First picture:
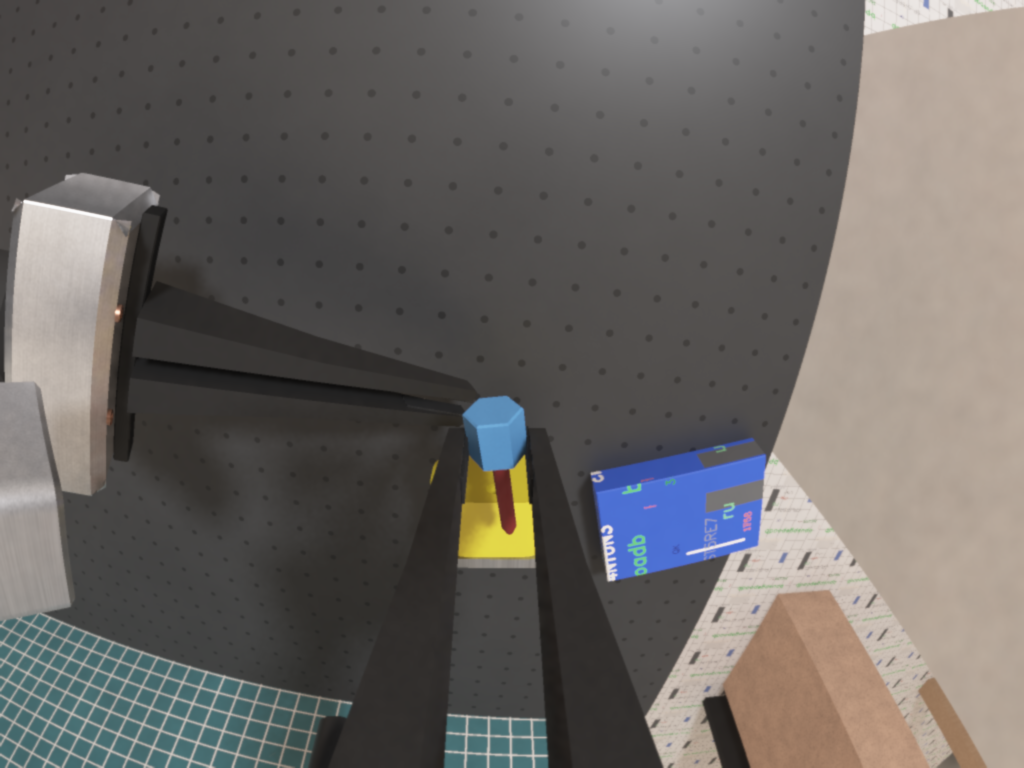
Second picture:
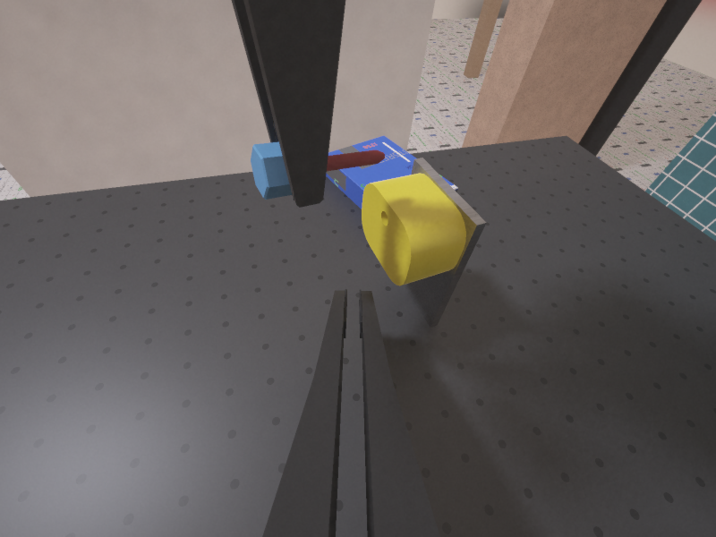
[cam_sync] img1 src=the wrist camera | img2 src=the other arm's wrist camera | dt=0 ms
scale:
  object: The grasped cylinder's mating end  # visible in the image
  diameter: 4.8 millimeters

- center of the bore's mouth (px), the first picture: (494,488)
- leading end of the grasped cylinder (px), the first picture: (509,532)
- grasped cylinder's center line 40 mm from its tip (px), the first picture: (495,427)
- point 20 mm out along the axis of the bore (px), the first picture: (494,439)
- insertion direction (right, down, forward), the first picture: [-0.01, 0.91, 0.42]
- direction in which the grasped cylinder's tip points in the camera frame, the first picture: [0.10, 0.85, 0.52]
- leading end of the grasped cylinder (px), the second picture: (383,155)
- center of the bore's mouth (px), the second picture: (384,218)
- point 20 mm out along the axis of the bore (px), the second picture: (339,229)
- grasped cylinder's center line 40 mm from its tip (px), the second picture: (276,170)
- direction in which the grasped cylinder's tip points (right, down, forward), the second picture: [0.85, -0.27, 0.45]
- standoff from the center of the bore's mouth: 1.8 mm
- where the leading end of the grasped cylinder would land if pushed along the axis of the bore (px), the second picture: (387,155)
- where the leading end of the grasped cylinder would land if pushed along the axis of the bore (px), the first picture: (509,536)
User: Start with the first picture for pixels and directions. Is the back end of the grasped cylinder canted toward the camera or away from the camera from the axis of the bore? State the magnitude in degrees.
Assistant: toward, 6.7°
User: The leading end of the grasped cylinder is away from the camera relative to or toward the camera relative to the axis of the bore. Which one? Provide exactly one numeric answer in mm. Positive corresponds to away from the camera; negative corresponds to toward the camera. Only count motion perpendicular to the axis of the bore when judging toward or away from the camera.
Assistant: -26.0
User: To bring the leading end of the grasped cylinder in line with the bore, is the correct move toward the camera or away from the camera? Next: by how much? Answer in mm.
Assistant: away, 26.0 mm
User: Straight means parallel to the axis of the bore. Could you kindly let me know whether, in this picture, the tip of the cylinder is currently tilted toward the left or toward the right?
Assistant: The tip is tilted toward the right.
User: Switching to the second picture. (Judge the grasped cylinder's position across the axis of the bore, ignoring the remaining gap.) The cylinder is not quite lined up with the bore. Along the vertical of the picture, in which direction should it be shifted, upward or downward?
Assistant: Downward
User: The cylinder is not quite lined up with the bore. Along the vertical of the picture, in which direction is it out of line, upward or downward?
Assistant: Upward
